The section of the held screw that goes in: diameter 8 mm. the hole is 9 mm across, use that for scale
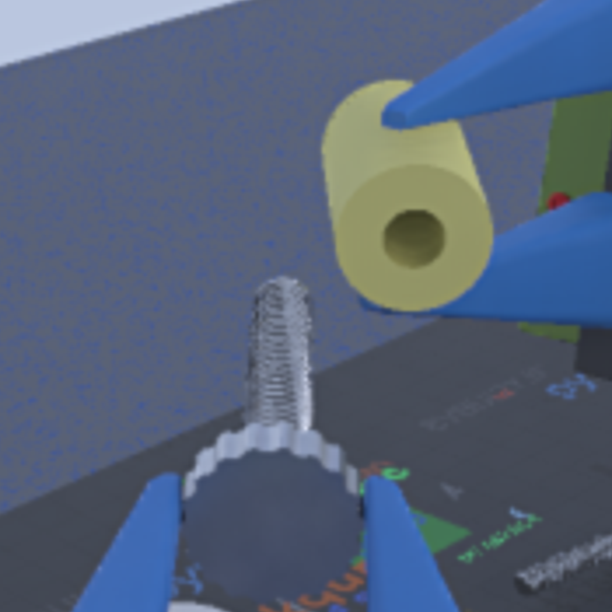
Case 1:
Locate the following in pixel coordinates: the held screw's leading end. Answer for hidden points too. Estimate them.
(283, 304)
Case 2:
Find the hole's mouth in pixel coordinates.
(414, 239)
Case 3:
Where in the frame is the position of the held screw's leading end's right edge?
(312, 300)
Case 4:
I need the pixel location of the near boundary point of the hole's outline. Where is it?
(410, 209)
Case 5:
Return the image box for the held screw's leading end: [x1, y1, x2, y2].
[253, 277, 312, 331]
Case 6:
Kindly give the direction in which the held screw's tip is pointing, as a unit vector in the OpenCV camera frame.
[0.02, -0.47, 0.88]
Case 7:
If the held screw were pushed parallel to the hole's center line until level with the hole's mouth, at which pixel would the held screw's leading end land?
(278, 242)
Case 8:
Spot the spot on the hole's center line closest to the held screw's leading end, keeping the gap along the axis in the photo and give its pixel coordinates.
(429, 300)
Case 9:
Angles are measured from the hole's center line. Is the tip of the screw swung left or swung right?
It's swung right.
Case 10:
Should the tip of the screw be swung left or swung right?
It should be swung left.
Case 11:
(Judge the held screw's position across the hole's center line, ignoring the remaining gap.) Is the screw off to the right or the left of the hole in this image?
The left
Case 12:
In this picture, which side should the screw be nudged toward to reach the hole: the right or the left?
It should be nudged toward the right.
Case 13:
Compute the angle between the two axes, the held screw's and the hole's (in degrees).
3.0 degrees
